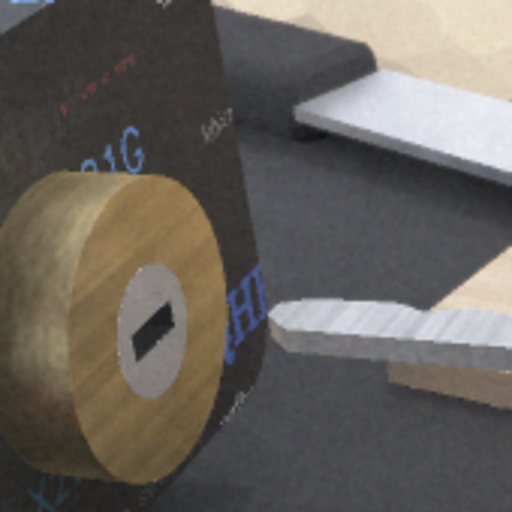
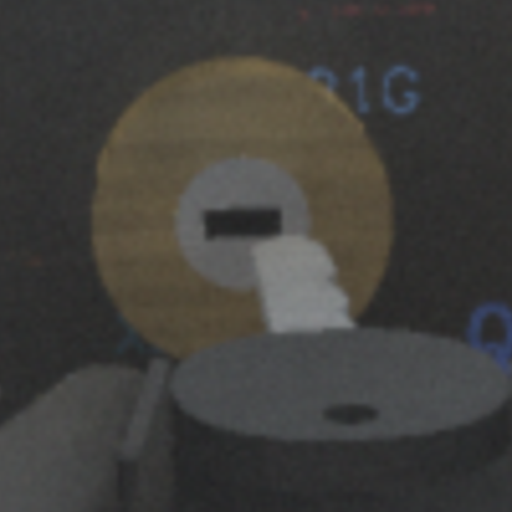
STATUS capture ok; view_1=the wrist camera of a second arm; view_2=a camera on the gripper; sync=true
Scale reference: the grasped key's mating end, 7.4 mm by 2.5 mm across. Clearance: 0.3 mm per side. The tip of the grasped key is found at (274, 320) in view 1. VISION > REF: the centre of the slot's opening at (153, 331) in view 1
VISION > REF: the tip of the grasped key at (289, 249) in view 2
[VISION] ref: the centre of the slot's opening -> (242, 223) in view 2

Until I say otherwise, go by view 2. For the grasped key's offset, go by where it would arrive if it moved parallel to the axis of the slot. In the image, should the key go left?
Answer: Yes
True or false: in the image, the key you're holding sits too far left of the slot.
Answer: False
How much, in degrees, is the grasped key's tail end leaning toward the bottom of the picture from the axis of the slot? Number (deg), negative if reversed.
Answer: 0
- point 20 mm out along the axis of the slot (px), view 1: (336, 346)
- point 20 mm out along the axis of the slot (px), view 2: (256, 277)
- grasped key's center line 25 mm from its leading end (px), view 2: (315, 329)
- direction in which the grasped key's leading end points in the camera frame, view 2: [-0.07, -0.05, 1.00]
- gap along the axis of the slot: 11.7 mm
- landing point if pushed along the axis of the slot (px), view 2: (279, 219)
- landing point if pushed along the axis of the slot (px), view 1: (170, 312)
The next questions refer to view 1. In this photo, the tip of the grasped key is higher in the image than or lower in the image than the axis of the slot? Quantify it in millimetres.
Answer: higher, 2.0 mm
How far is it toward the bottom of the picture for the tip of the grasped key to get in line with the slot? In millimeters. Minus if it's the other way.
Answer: 2.0
